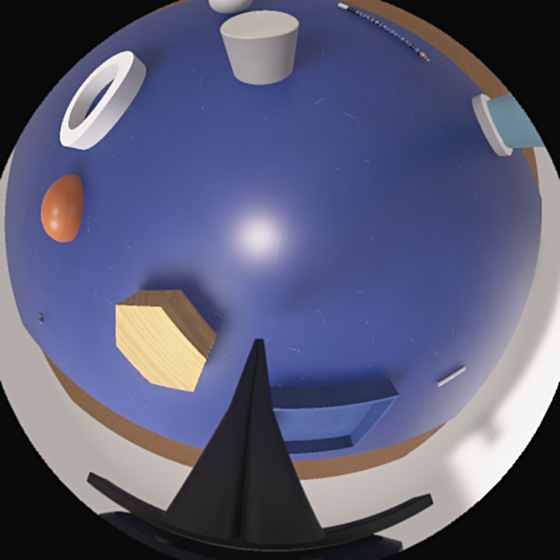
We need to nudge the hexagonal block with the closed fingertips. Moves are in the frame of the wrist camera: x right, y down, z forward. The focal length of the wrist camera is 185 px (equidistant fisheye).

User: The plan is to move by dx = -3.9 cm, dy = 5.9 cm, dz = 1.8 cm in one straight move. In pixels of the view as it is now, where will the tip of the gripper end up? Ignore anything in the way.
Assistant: [219, 395]

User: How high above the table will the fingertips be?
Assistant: 1.9 cm

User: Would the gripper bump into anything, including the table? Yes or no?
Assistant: No

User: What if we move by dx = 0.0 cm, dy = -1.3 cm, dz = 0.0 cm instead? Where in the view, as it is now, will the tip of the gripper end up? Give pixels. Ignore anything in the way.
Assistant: [259, 320]

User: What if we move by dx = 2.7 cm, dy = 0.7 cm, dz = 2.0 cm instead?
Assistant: [299, 340]

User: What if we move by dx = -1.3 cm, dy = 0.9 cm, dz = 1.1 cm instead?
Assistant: [242, 346]

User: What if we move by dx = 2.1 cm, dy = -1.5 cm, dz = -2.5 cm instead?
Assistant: [297, 328]

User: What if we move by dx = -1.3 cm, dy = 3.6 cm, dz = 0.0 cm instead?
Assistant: [242, 386]
